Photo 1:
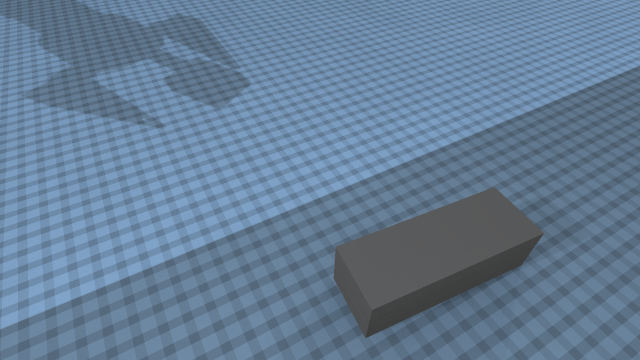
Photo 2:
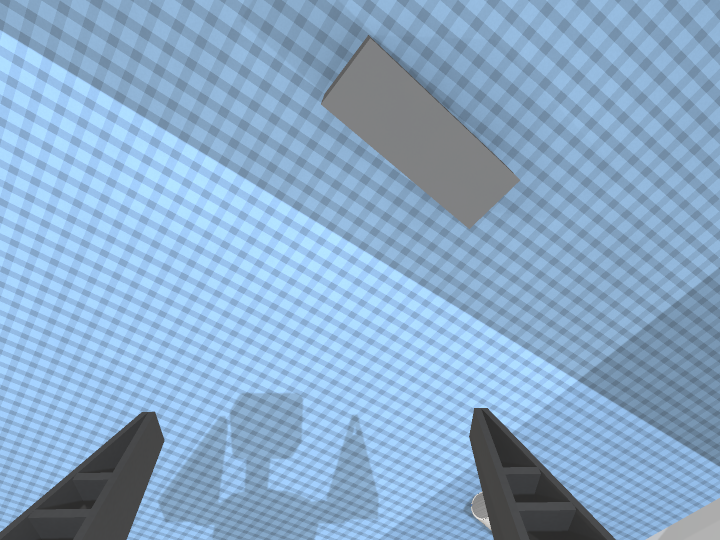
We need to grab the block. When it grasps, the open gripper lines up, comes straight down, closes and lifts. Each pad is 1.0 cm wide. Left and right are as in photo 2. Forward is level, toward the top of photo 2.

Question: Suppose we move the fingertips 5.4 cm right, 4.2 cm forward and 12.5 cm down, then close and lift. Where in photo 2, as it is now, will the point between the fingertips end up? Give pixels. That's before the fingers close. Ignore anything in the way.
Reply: [453, 132]

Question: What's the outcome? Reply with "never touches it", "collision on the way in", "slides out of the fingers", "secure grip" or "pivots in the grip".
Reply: collision on the way in
